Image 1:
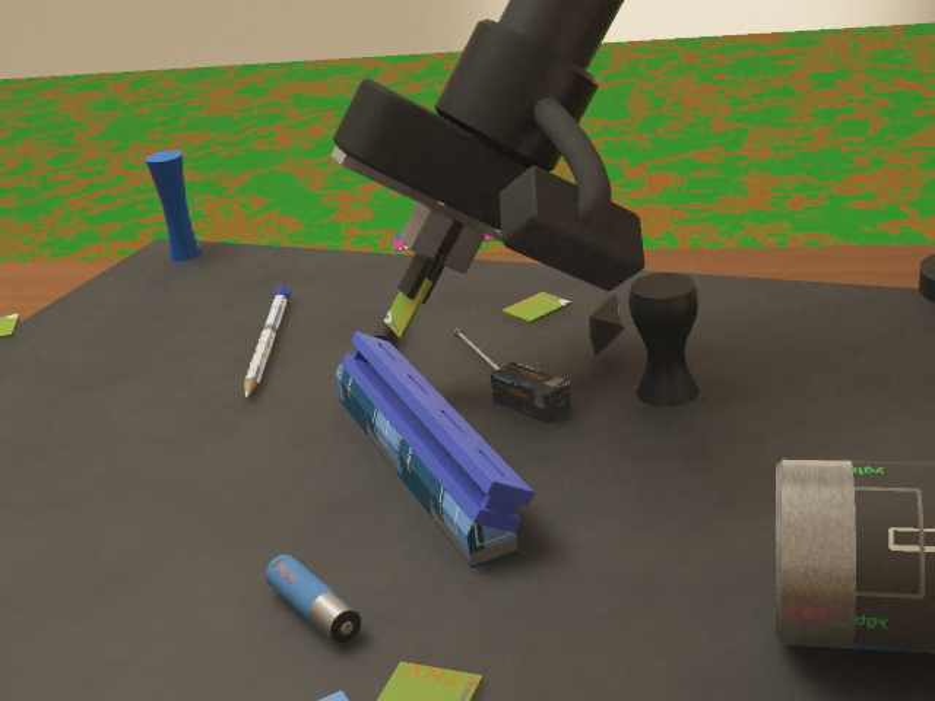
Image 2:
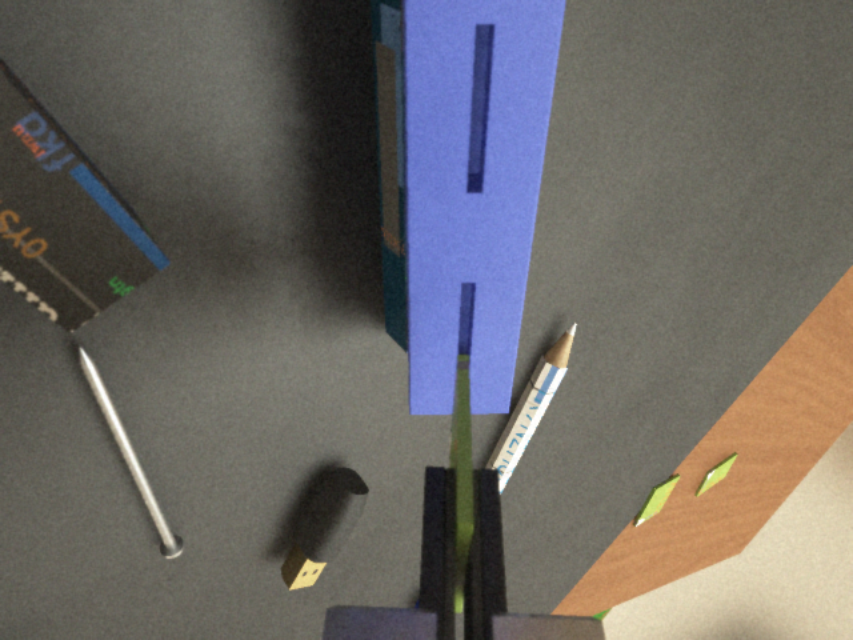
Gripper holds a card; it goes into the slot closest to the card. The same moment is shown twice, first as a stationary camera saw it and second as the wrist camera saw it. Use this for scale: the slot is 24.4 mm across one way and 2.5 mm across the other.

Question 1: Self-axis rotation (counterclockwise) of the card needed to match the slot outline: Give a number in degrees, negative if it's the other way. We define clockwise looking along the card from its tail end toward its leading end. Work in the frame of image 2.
1
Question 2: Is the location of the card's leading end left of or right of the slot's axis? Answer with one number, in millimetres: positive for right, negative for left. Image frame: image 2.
-2.4
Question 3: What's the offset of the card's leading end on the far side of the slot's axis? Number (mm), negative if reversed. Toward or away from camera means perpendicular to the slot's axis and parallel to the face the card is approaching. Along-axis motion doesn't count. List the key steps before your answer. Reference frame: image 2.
Image 2: leading end at [458, 403], slot at [465, 335]
Image 1: leading end at [393, 330], slot at [387, 352]
Let g be the gap along the axis, d the offset away from image 2's camera, and s the offset to the right in image 2
s ≈ -2.4 mm
In image 2 it looks 11.9 mm out along the axis: 0.68 g + 0.74 d + 0.01 s = 11.9
In image 1 it looks 11.3 mm out along the axis: 0.98 g + 0.18 d - 0.12 s = 11.3
Solving: g = 10.0 mm, d = 7.0 mm
=> 7.0
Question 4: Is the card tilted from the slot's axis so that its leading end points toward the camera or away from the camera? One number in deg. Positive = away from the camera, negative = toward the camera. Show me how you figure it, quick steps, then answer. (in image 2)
Leading end at [458, 403]
30 mm back along its center line: [459, 559]
If it were straight, that would be at [472, 561]
The difference has a component of 2.7 px toward the camera
At about 3.56 px/mm, that's 2.7 / 3.56 = 0.8 mm
Its tail end leans asin(0.8 / 30) = 2° that way, so its leading end points away from the camera
=> 2
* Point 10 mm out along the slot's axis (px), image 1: [395, 334]
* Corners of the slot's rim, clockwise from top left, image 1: [377, 342], [381, 344], [398, 362], [393, 360]
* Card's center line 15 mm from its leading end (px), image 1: [407, 303]
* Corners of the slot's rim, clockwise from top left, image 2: [461, 282], [476, 282], [468, 381], [456, 382]
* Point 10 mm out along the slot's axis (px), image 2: [469, 375]
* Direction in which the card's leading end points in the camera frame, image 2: [0.03, -0.64, 0.77]
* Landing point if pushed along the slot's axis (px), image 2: [455, 363]
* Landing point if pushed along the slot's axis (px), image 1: [385, 347]
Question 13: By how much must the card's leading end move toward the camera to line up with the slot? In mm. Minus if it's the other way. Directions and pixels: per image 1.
7.1
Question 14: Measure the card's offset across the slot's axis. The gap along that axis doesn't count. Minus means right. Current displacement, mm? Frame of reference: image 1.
1.9 mm
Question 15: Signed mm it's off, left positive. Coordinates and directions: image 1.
1.9 mm
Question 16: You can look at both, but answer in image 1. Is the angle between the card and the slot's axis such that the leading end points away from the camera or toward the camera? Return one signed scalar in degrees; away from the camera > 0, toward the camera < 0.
-1
